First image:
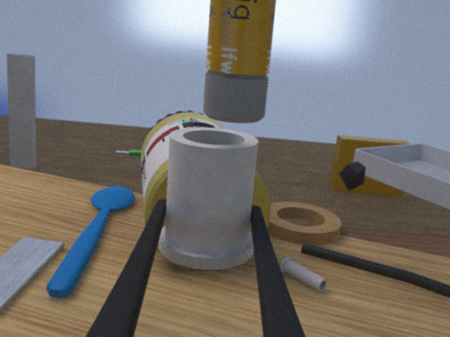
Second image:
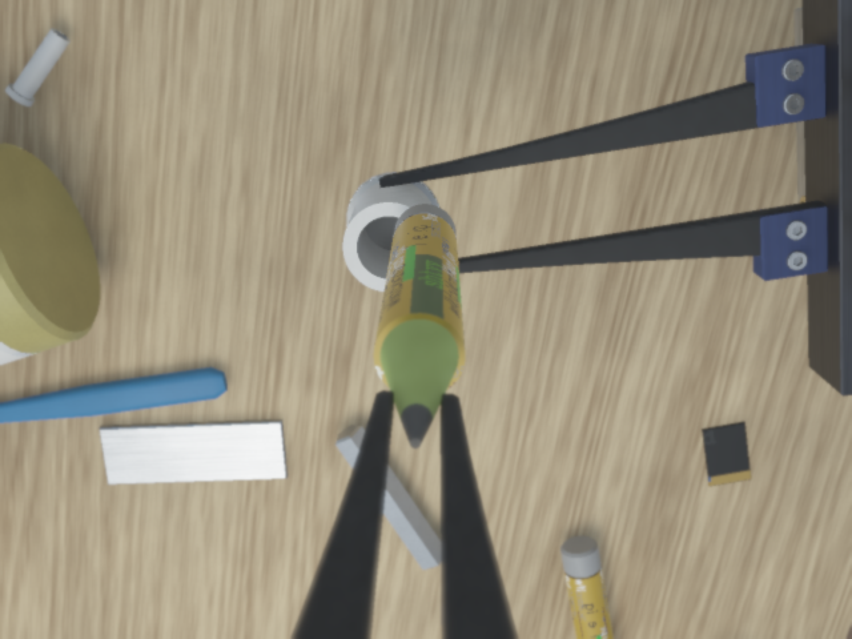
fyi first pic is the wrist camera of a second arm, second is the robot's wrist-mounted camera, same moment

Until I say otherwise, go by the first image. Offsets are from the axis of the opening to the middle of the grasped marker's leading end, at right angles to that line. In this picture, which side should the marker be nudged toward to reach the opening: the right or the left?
It should be nudged toward the left.
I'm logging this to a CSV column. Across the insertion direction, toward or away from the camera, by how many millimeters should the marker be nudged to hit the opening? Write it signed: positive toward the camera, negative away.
-9.1
